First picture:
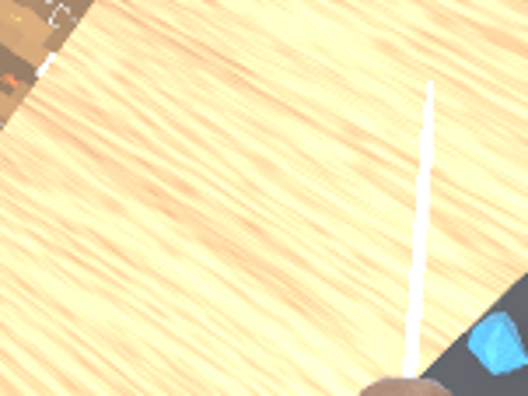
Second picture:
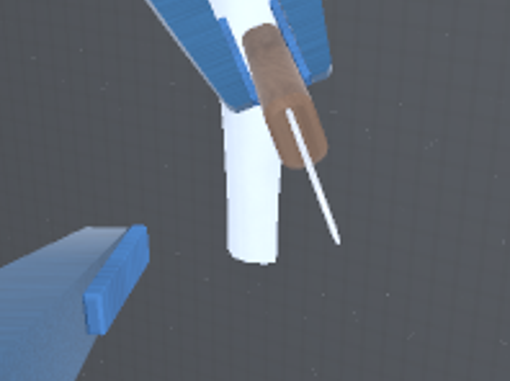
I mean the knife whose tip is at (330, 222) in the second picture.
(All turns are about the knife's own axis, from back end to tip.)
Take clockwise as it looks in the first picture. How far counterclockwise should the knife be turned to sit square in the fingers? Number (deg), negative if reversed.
-1

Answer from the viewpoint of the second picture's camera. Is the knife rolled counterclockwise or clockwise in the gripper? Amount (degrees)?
clockwise, 1 degree
